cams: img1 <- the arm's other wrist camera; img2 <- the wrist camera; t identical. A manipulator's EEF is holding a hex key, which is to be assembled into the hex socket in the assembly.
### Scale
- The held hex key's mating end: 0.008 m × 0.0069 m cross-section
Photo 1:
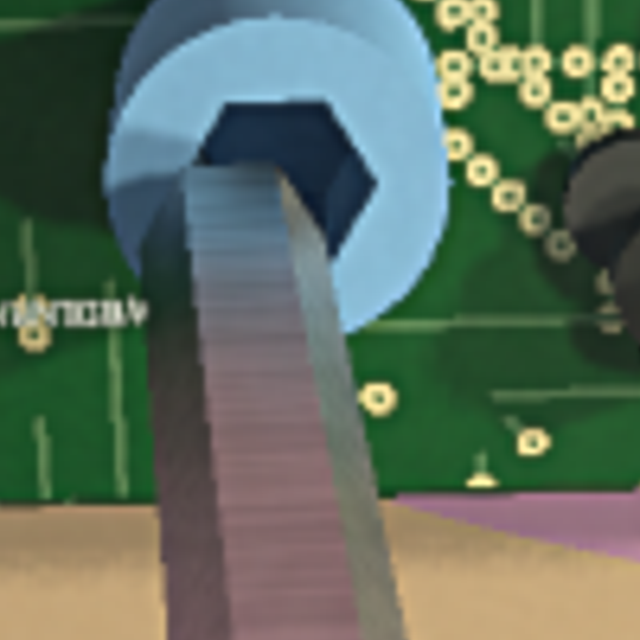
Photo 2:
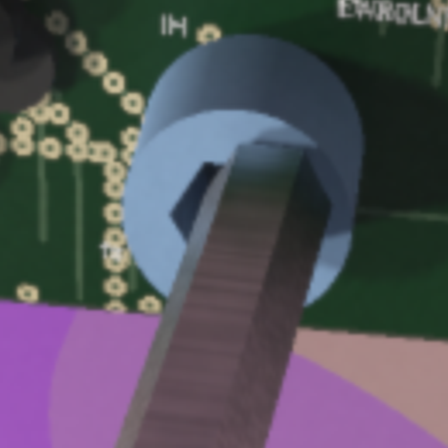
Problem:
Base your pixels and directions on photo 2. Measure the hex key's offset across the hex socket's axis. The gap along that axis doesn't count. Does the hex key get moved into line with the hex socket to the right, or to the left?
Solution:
left
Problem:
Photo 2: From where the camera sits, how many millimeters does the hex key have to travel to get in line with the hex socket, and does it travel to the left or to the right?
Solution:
1.8 mm, to the left
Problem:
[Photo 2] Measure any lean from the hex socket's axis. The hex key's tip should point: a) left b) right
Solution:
a
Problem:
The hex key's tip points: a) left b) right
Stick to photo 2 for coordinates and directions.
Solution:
b
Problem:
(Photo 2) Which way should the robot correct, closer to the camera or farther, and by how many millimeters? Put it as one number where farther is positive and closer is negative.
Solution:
+2.5 mm
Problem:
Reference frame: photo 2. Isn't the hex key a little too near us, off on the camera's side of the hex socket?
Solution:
Yes
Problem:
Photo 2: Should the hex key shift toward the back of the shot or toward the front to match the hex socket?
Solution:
Toward the back
